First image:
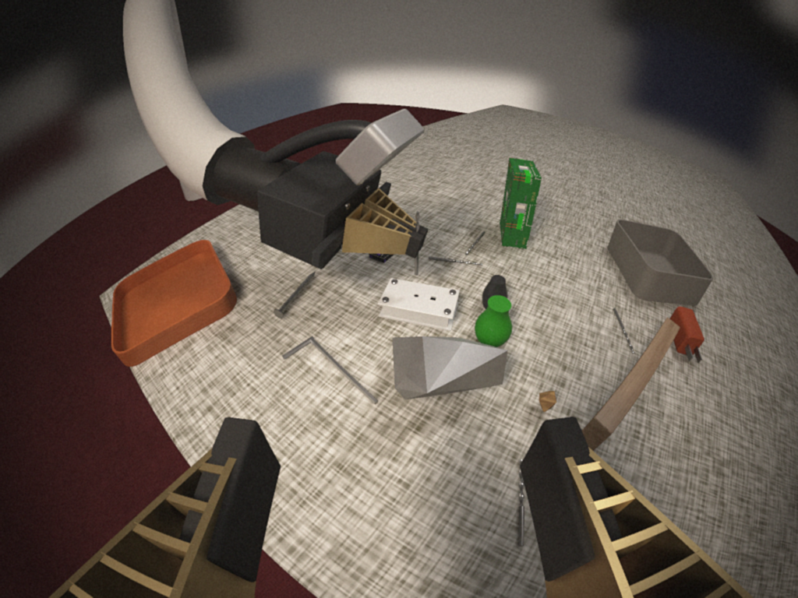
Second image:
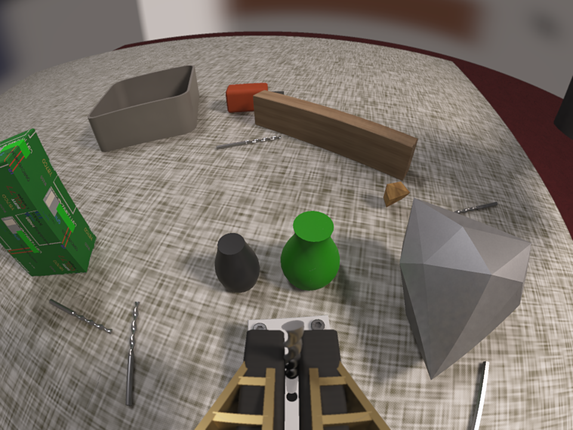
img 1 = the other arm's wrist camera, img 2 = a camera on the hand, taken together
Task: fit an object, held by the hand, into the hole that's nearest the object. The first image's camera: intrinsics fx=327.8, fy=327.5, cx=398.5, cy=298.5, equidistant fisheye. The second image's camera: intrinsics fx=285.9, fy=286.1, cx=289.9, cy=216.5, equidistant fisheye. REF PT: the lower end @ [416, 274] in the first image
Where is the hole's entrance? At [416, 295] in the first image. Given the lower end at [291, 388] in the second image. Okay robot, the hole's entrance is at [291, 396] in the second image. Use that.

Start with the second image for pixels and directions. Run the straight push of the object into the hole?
Yes. It's lined up and straight, so push it straight in.
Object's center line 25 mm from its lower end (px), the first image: [416, 249]
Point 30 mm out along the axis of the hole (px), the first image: [416, 267]
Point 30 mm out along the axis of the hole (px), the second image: [292, 384]
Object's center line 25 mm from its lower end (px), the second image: [291, 373]
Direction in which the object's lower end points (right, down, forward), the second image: [0.00, 0.69, 0.73]
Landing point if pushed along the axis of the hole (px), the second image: [291, 397]
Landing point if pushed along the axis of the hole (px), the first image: [416, 294]
